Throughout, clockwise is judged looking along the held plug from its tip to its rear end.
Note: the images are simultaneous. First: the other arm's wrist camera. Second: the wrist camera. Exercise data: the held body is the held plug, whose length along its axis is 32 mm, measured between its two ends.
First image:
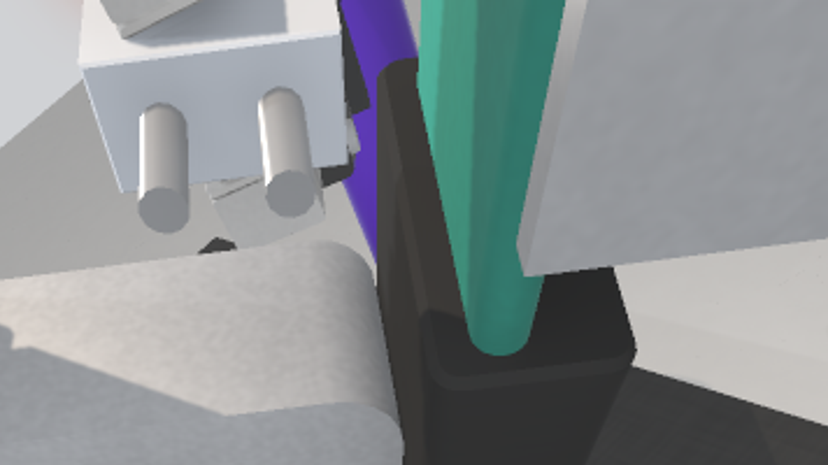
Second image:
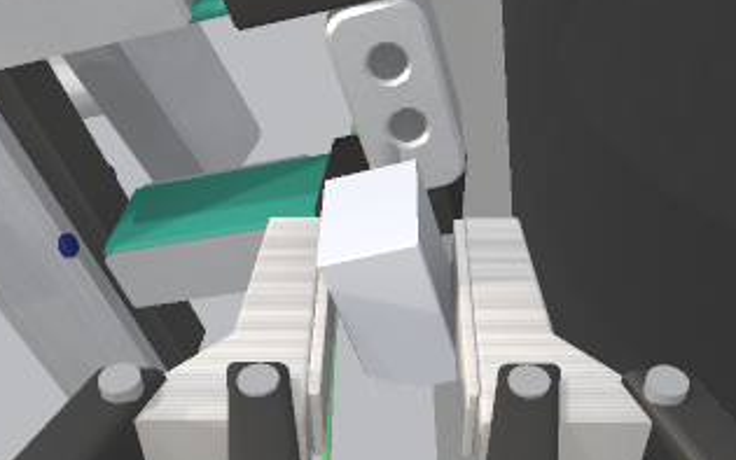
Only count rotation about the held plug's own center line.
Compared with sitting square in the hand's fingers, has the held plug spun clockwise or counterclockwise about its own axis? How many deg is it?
16.2° clockwise
